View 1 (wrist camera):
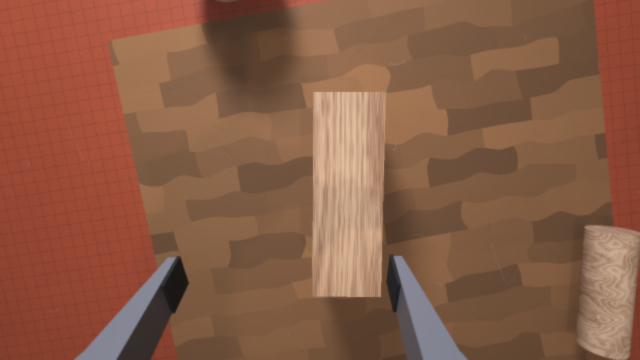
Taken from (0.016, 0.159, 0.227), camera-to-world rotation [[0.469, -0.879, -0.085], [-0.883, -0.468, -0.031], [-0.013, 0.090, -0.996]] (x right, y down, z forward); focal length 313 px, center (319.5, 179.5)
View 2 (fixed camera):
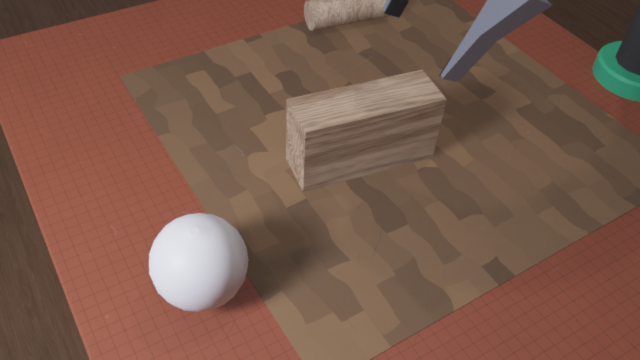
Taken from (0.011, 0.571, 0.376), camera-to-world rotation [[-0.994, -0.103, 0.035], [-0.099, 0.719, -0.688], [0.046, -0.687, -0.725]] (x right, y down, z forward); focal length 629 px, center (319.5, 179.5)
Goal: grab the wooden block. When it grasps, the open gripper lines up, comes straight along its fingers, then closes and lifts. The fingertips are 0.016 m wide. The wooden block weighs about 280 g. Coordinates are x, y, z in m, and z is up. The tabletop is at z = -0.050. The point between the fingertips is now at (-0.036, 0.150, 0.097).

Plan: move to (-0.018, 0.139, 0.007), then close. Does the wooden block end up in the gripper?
Yes

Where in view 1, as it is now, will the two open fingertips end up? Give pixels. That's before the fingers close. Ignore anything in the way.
(266, 207) and (388, 206)
